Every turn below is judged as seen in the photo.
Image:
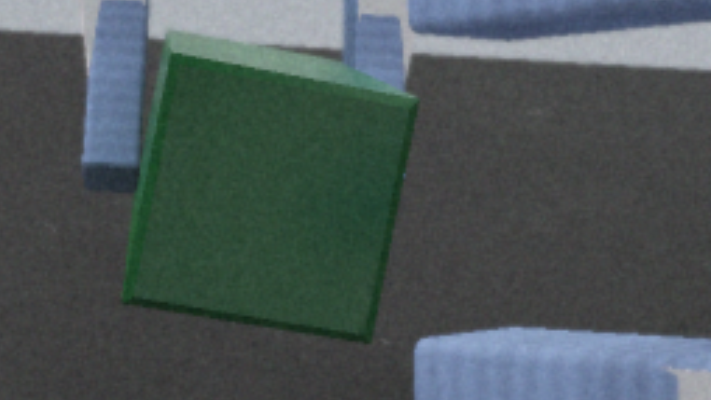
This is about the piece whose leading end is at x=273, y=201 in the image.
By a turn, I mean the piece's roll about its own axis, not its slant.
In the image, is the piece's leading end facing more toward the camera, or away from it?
toward

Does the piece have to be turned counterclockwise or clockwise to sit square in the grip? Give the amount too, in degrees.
8° counterclockwise
